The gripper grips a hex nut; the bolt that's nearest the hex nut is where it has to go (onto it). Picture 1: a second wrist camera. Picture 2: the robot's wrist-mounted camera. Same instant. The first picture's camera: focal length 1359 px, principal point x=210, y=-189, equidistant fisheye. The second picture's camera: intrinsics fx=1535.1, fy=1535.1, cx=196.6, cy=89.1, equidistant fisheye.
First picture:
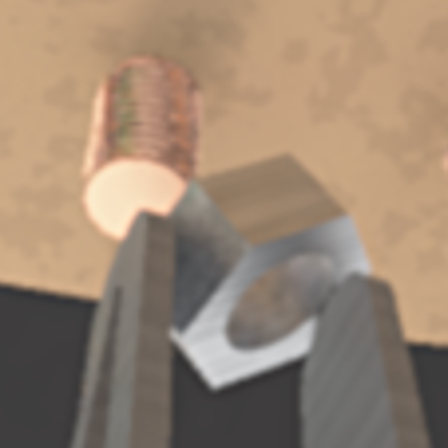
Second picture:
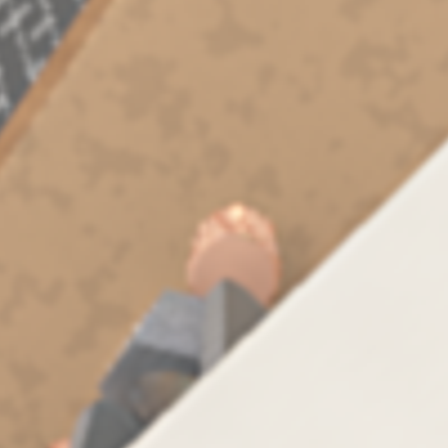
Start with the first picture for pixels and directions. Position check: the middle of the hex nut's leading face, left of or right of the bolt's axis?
Right
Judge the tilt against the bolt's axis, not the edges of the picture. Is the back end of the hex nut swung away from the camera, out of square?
Yes
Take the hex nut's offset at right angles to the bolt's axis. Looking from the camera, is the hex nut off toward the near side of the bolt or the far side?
Near side
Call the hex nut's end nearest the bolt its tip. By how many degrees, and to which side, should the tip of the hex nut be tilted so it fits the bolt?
34° to the right
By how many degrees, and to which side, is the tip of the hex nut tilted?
34° to the left
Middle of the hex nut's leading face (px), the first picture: x=221, y=236
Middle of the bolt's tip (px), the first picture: x=138, y=202
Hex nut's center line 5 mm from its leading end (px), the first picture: x=255, y=275
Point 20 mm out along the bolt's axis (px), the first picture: x=119, y=365
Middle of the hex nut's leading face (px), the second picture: x=212, y=355
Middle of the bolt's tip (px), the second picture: x=233, y=277
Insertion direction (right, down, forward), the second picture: [0.05, -0.09, 1.00]
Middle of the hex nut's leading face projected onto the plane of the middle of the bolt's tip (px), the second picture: x=214, y=341
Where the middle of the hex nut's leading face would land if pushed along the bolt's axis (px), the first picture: x=223, y=194
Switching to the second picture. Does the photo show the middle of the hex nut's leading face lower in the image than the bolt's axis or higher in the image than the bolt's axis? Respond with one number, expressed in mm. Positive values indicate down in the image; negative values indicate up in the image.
7
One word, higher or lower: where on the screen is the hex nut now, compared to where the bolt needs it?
lower
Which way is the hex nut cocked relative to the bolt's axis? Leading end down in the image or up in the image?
Up
